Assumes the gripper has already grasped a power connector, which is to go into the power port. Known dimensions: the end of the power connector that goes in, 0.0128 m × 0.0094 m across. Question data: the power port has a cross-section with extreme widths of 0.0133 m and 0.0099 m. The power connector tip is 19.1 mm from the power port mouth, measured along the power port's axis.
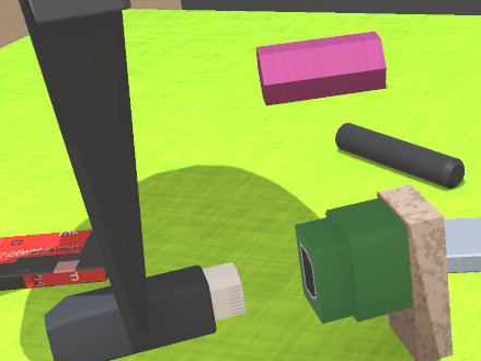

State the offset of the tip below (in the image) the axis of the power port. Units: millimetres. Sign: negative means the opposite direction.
-0.2

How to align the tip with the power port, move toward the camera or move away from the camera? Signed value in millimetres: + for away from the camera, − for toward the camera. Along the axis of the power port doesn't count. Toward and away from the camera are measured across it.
0.1
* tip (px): [240, 290]
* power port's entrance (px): [308, 273]
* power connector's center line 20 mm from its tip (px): [165, 308]
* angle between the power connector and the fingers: 90°
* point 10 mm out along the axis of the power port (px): [273, 282]
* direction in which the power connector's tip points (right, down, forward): [0.92, -0.21, 0.33]
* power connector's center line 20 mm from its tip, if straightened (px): [165, 308]
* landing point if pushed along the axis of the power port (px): [308, 273]
